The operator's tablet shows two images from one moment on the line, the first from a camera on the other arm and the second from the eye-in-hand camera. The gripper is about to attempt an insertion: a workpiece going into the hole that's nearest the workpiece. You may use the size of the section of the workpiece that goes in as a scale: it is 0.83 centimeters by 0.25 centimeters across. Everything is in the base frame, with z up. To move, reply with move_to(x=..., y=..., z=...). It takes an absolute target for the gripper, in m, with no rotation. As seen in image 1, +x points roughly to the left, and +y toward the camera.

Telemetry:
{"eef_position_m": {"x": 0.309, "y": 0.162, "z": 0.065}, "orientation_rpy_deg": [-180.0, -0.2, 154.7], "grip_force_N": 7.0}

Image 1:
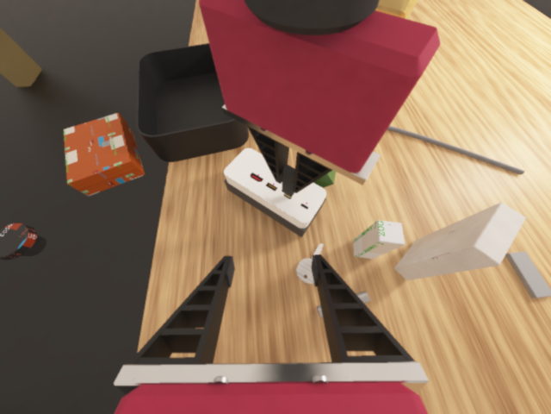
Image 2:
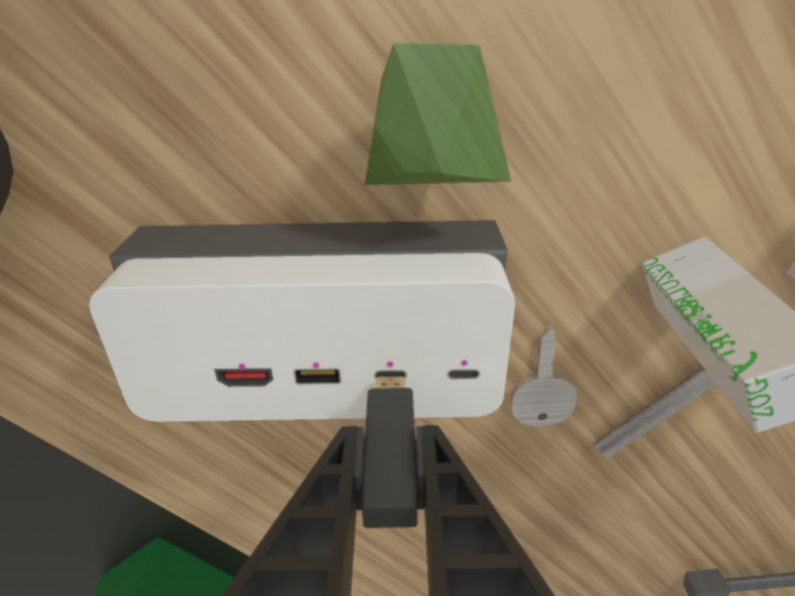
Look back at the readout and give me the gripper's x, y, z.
{"x": 0.309, "y": 0.162, "z": 0.065}

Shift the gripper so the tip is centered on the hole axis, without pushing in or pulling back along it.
move_to(x=0.309, y=0.162, z=0.065)
